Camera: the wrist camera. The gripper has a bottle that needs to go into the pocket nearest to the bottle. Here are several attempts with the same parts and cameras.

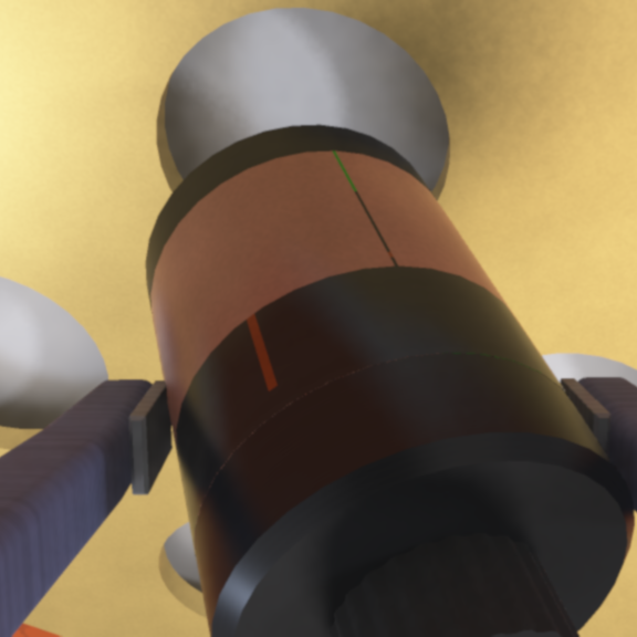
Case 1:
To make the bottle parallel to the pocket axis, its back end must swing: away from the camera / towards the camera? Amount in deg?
away, 4.0 degrees
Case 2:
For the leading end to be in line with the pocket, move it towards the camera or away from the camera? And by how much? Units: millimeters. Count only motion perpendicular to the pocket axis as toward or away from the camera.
towards, 9.3 mm
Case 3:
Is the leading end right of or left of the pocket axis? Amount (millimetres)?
right, 1.9 mm
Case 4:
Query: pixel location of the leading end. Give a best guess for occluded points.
(294, 255)
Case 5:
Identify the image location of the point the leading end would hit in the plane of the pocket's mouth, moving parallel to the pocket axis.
(304, 199)
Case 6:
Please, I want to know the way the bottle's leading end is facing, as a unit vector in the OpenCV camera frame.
[-0.27, -0.60, 0.75]
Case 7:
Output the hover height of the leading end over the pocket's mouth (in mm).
18.2 mm

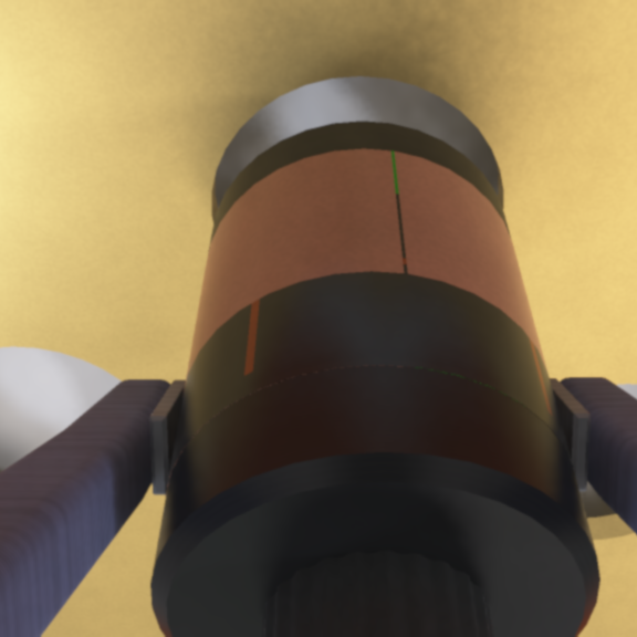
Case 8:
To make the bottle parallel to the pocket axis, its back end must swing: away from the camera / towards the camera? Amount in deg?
0.0 degrees
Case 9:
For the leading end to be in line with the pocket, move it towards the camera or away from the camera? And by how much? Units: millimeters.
0.0 mm
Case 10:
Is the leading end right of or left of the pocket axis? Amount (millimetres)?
0.0 mm
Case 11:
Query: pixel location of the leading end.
(359, 249)
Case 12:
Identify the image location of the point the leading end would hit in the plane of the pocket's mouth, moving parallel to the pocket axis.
(357, 213)
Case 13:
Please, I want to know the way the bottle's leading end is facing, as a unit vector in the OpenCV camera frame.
[-0.02, -0.63, 0.77]
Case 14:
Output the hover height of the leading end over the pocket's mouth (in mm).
11.2 mm

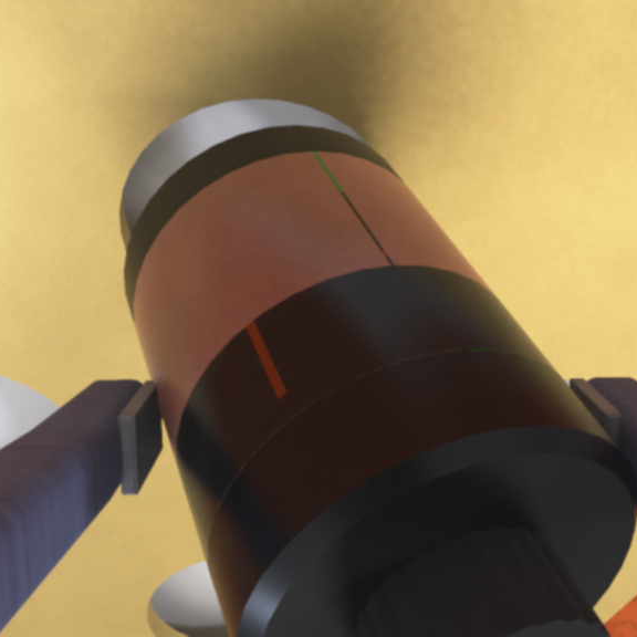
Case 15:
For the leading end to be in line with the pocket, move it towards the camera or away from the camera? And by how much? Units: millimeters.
away, 6.9 mm
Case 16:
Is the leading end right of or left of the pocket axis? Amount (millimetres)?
right, 1.8 mm
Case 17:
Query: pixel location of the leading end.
(272, 256)
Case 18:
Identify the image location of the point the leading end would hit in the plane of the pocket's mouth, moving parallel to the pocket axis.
(270, 195)
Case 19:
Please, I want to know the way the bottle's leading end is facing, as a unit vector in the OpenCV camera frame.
[-0.35, -0.59, 0.72]
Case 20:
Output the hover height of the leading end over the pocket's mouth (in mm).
19.6 mm

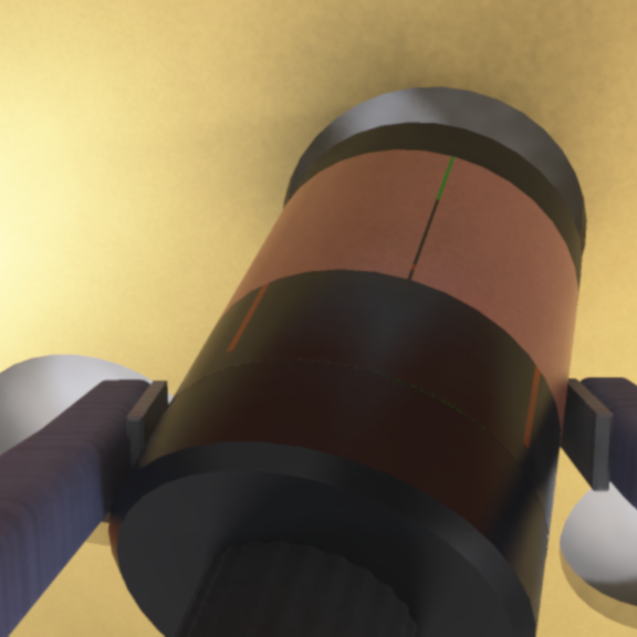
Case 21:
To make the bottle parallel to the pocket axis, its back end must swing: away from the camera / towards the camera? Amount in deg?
towards, 7.9 degrees
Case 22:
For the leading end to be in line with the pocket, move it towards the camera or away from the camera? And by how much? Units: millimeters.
towards, 0.7 mm
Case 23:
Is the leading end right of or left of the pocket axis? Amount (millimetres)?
right, 0.2 mm
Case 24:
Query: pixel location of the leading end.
(431, 251)
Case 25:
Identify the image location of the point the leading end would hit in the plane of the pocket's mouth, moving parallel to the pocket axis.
(432, 239)
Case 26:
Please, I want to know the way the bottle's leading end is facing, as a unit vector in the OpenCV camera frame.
[0.26, -0.62, 0.74]
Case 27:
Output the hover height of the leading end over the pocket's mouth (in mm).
4.7 mm

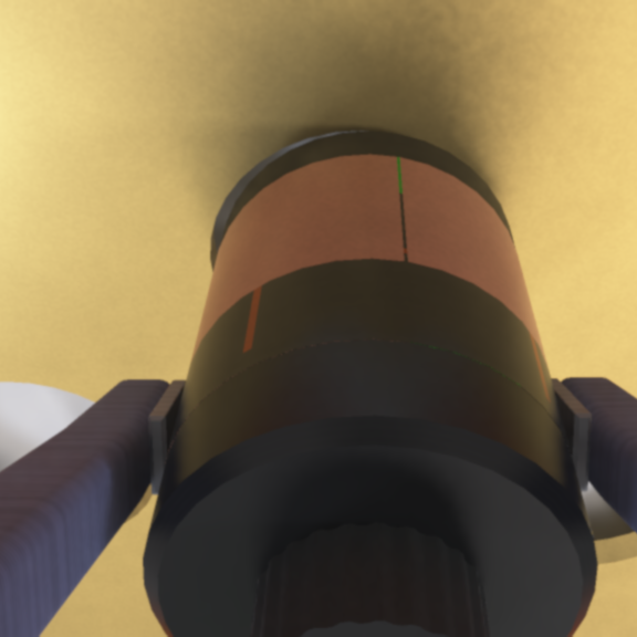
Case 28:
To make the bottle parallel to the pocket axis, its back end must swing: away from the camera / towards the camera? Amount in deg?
away, 7.4 degrees
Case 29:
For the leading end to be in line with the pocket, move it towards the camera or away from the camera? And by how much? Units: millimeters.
away, 2.2 mm
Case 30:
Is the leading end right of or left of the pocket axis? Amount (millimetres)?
right, 1.3 mm
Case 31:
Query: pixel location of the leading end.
(366, 262)
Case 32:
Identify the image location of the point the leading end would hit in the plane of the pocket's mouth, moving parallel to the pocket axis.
(366, 251)
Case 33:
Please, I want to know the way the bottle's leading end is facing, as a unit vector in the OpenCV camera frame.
[0.01, -0.57, 0.82]
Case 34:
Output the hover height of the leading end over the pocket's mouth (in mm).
3.2 mm
